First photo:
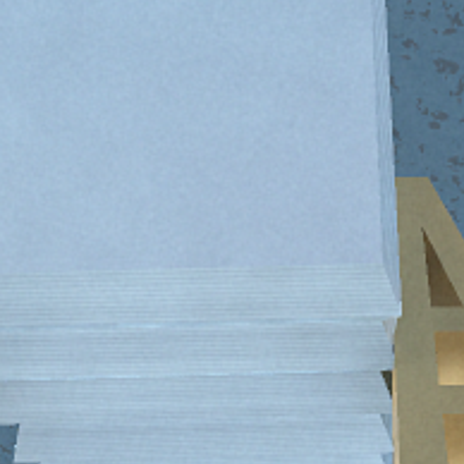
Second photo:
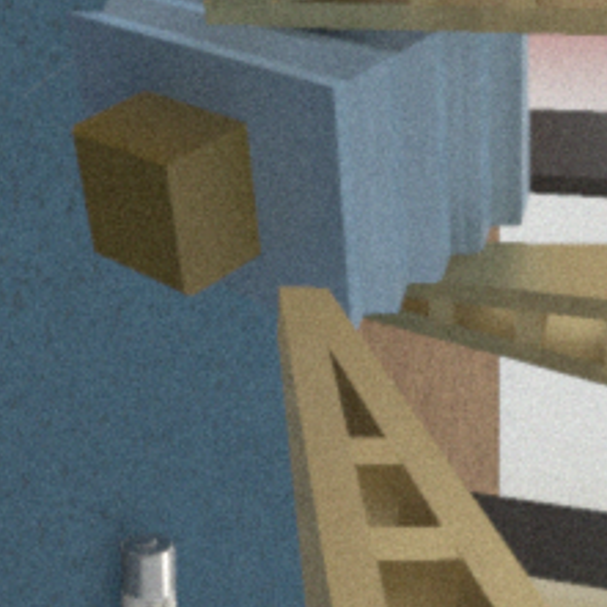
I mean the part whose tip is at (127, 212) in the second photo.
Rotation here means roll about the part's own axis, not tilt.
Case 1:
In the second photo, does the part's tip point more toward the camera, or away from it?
toward

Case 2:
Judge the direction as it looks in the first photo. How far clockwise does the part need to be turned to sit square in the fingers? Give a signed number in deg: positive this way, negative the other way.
+1.3
